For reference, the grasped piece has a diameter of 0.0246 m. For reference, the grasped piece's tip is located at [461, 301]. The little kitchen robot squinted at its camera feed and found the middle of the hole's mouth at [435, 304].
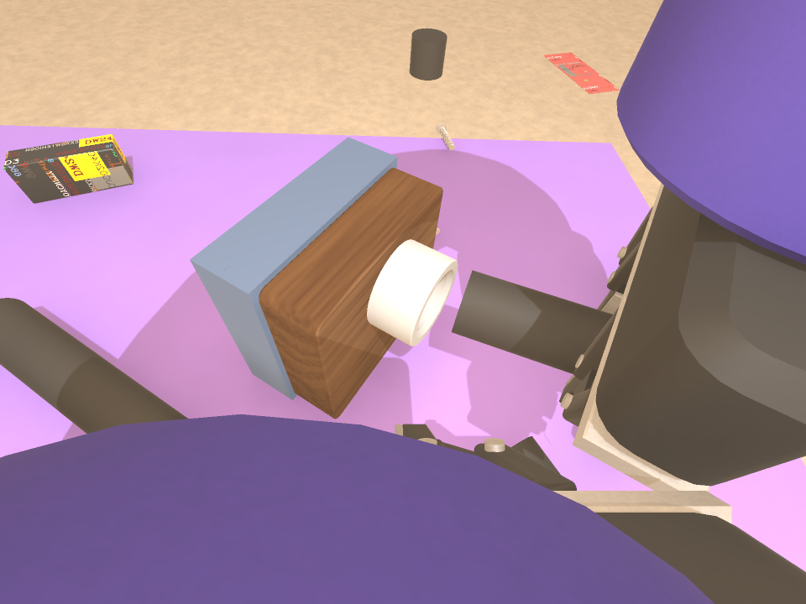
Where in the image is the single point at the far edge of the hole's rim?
[441, 306]
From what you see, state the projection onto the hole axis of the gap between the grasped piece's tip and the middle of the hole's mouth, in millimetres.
7.9
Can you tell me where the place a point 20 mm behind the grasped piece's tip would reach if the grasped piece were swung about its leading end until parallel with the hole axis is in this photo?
[511, 325]
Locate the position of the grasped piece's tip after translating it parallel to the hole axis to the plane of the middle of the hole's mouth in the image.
[443, 292]
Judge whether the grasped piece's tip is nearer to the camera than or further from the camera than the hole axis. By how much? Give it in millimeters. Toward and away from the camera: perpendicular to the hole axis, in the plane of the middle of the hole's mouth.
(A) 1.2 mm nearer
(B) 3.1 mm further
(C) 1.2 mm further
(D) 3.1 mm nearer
B
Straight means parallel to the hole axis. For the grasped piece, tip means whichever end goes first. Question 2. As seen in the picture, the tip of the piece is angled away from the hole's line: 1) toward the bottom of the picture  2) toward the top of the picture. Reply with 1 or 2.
1
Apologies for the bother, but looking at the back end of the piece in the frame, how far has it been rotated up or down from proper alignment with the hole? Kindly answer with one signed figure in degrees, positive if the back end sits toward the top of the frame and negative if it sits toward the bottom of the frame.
+8.3°
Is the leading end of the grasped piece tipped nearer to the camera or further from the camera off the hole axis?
Nearer
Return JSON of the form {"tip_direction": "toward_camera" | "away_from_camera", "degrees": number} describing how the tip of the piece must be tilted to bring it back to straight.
{"tip_direction": "away_from_camera", "degrees": 7.0}
